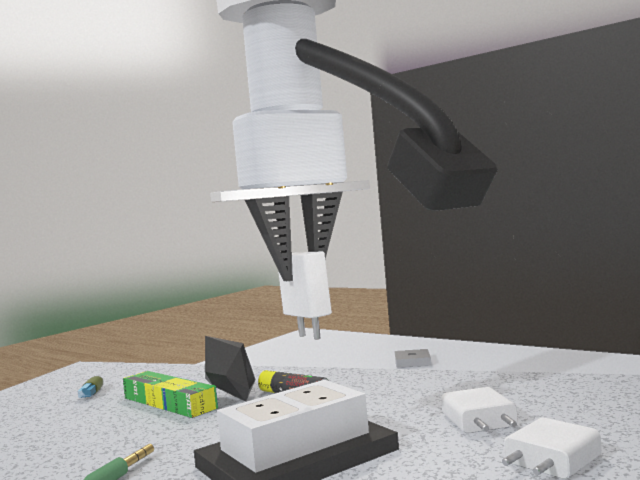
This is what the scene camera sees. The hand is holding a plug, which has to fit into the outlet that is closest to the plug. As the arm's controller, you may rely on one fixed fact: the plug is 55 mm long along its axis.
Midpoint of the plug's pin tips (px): [309, 337]
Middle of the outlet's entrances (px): [314, 395]
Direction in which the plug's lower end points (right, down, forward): [0.12, 0.99, 0.03]
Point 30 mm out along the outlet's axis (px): [310, 349]
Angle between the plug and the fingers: 3°
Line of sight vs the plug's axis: 79°
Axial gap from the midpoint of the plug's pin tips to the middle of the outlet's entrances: 37.9 mm
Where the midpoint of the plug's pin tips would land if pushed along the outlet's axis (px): [315, 395]
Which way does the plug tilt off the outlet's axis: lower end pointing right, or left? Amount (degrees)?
Right, 2°
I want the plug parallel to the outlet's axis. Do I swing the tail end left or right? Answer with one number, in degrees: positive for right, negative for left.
+2
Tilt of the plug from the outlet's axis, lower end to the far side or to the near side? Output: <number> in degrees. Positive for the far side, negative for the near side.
-2
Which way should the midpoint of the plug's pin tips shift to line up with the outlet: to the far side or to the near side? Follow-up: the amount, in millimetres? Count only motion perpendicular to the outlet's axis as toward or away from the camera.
Far side, 1.3 mm
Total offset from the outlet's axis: 1.3 mm
